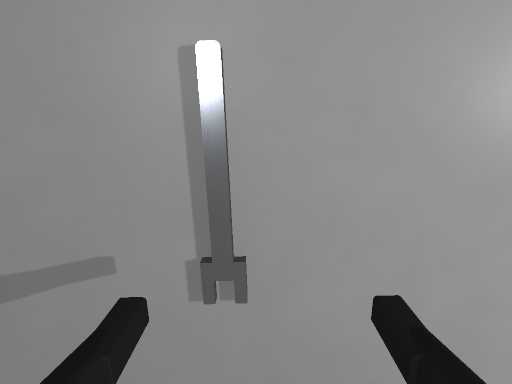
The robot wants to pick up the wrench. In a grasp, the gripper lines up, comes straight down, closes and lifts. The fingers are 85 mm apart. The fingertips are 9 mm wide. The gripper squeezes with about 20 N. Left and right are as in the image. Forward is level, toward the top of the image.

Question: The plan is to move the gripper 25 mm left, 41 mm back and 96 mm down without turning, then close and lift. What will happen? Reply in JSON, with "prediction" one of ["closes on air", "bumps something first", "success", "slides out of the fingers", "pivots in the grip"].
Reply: {"prediction": "success"}

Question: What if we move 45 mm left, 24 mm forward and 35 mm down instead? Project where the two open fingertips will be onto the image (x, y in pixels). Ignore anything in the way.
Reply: (76, 219) and (254, 217)

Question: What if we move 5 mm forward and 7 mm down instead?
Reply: (153, 288) and (365, 286)
